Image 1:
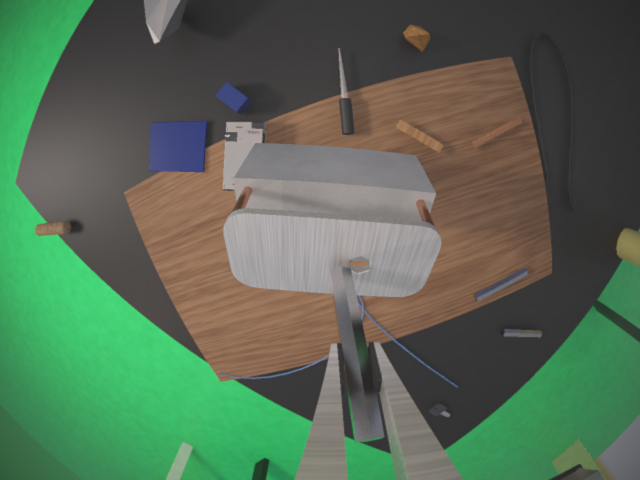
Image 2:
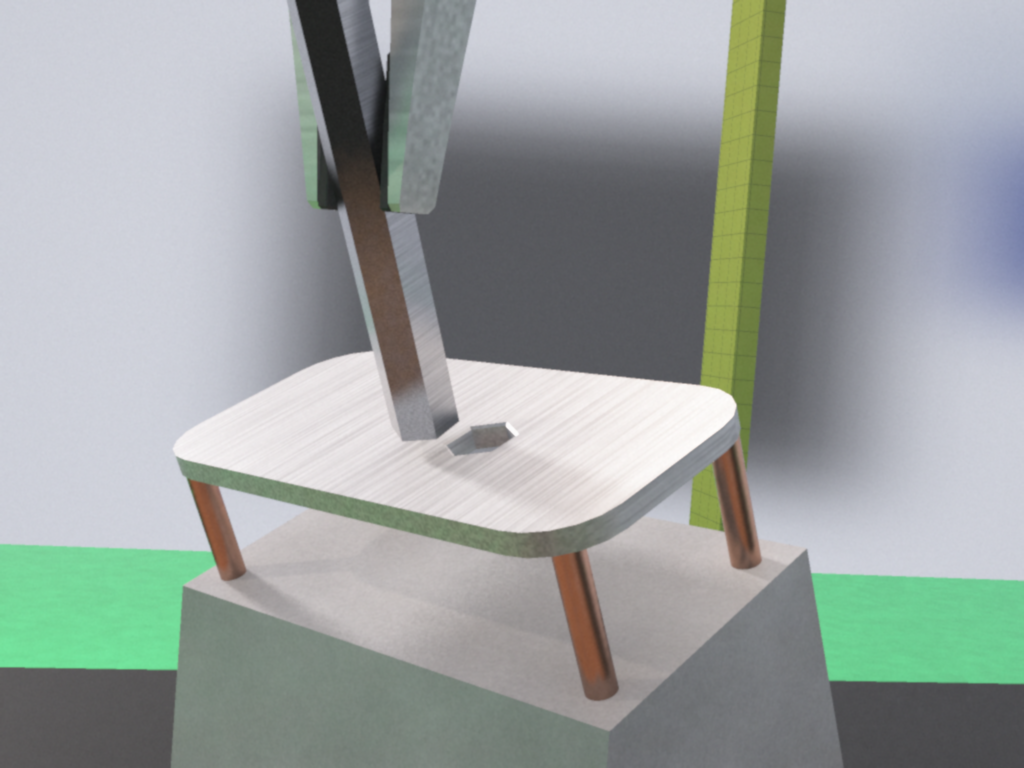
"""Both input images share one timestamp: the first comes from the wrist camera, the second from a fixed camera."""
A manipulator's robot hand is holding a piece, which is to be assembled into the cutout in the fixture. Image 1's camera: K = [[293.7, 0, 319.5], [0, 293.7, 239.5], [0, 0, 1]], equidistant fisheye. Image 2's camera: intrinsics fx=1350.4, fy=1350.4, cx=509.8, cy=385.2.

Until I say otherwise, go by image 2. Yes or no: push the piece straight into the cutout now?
No. Swing the piece's back end 10 degrees away from the camera, pivoting on its tip. Roll it 3 degrees clockwise, as seen from its back end. Shift the piece 7.9 mm right and 4.9 mm toward the camera. Then push it straight in.
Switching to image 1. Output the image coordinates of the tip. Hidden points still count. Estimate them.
(340, 273)
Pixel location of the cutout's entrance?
(359, 265)
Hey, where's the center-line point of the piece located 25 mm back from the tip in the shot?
(348, 318)
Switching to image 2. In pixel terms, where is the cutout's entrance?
(480, 438)
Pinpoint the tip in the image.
(425, 423)
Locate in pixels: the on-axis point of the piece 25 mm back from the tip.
(393, 285)
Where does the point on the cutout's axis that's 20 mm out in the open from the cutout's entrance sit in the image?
(450, 321)
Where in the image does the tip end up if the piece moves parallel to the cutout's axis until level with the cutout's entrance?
(429, 440)
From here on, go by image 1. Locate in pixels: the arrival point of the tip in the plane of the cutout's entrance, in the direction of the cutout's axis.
(340, 268)
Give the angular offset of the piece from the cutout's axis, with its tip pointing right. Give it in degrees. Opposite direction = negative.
-8
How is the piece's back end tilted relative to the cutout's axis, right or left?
right
